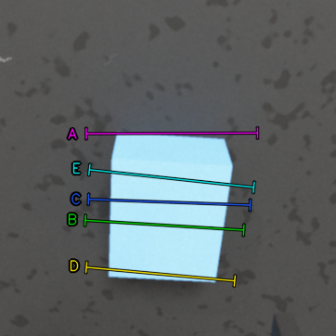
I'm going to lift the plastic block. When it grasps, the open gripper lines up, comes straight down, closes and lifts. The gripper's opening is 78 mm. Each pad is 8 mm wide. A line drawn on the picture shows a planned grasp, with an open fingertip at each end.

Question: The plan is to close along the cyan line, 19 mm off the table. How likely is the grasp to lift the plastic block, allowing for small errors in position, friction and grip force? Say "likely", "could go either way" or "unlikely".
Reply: likely
